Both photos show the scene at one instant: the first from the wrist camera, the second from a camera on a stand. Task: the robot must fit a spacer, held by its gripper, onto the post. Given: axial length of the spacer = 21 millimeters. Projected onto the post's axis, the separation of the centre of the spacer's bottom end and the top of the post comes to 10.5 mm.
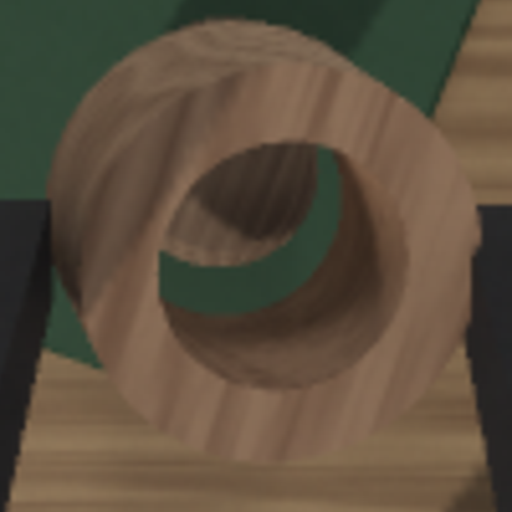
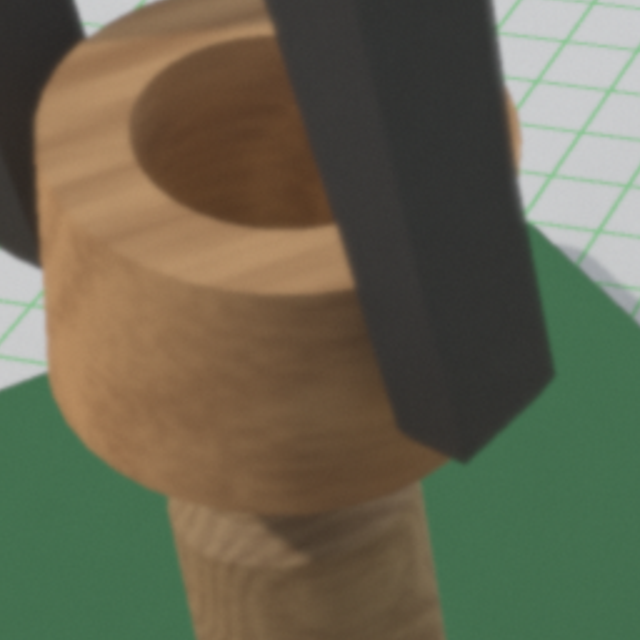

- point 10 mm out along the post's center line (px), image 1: (216, 202)
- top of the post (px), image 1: (219, 176)
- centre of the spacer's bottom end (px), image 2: (278, 352)
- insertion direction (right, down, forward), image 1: [-0.01, -0.24, 0.97]
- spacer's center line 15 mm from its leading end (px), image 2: (280, 192)
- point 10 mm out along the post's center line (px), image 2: (268, 353)
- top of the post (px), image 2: (289, 464)
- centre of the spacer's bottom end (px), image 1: (229, 204)
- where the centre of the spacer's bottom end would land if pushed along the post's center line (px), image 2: (300, 469)
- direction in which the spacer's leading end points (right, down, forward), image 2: [-0.12, 0.72, 0.68]
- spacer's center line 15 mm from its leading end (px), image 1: (268, 248)
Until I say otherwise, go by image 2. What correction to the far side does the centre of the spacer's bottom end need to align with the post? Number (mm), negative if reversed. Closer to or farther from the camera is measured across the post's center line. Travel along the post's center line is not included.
1
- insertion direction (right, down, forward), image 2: [0.06, 0.81, 0.58]
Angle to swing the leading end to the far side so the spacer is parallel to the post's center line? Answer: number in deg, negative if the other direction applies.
-10
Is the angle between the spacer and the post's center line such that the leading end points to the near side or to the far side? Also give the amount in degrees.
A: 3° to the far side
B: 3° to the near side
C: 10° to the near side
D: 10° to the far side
D
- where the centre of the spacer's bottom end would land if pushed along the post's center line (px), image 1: (231, 176)
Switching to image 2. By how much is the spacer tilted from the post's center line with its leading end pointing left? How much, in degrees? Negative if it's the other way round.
8
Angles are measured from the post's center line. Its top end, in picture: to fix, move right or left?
left
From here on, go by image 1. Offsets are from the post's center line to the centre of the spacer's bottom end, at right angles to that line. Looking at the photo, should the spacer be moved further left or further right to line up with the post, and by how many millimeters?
Further left, 1 mm
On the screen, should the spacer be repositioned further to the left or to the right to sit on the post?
It should be repositioned further to the left.
